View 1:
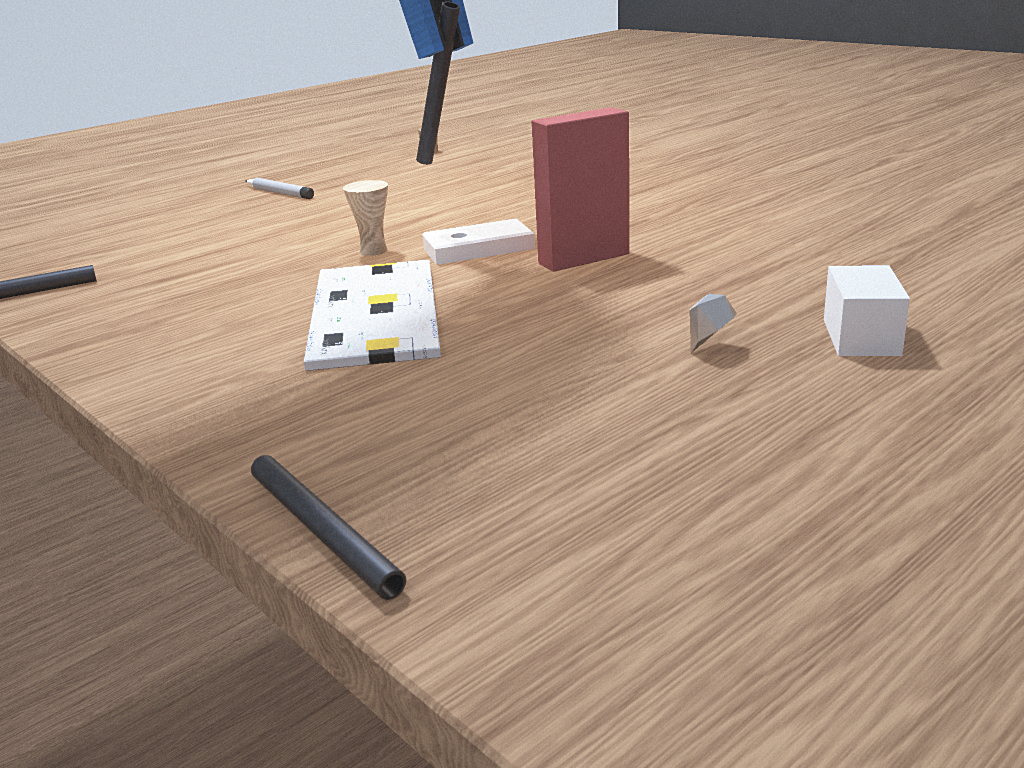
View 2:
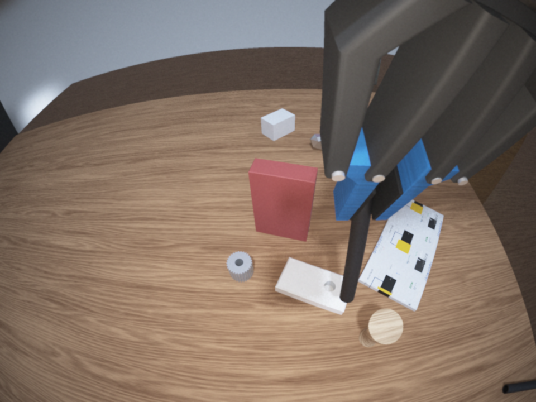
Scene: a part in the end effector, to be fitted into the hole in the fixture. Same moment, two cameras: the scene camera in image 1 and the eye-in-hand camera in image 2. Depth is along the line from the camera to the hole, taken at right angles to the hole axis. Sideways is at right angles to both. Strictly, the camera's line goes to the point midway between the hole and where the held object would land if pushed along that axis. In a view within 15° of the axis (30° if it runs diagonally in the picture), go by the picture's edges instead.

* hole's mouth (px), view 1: (458, 235)
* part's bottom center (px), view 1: (424, 160)
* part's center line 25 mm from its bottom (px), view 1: (430, 126)
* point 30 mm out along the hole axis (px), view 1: (455, 191)
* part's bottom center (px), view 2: (346, 297)
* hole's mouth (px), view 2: (329, 286)
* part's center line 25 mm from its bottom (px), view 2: (351, 273)
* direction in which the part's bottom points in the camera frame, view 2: [0.07, 0.88, 0.47]
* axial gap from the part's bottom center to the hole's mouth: 0.0469 m
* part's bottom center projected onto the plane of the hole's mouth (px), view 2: (334, 314)
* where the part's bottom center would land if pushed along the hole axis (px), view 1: (431, 228)
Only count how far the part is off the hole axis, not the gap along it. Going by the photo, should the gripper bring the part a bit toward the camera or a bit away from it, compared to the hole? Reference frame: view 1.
A bit toward the camera, 21.3 mm.
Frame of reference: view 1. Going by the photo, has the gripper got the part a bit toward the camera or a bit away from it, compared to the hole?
A bit away from the camera, 21.3 mm.
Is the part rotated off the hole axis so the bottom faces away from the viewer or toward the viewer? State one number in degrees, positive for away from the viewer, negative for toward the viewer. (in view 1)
16
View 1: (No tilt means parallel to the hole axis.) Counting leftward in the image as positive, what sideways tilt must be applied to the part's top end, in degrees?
14°
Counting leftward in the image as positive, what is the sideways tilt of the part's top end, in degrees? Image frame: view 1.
-14°
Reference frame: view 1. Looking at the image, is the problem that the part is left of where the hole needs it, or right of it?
It's left of it.
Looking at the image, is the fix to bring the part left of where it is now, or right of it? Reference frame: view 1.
The fix is to bring it right.
